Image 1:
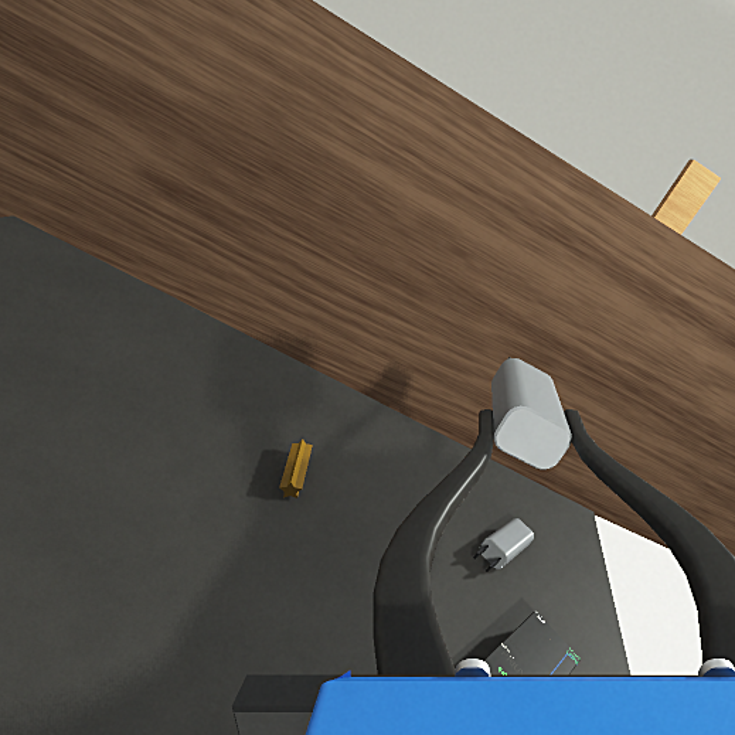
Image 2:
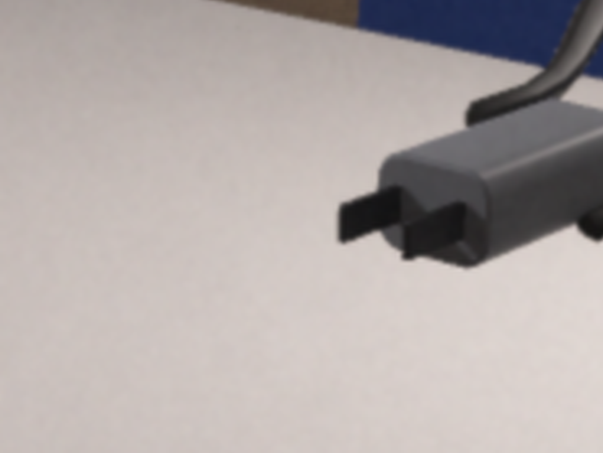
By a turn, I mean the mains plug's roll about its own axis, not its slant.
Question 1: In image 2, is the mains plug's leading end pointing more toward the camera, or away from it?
Toward
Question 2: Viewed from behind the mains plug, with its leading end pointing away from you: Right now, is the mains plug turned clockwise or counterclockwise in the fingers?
Clockwise
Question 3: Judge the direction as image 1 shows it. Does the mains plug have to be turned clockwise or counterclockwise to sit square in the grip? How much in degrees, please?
Counterclockwise, 29 degrees
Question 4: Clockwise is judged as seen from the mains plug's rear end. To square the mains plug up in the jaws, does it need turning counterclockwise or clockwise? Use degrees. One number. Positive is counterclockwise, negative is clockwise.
29
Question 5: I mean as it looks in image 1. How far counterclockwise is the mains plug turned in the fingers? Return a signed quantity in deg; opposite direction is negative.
-29
